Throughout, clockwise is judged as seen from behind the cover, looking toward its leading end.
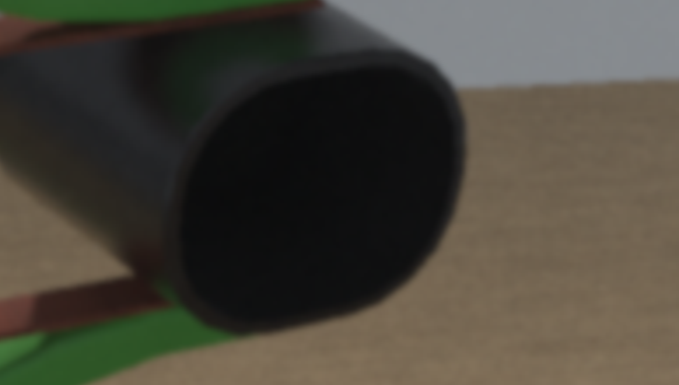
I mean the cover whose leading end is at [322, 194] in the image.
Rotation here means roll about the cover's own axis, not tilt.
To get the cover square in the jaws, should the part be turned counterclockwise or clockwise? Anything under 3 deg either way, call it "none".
clockwise
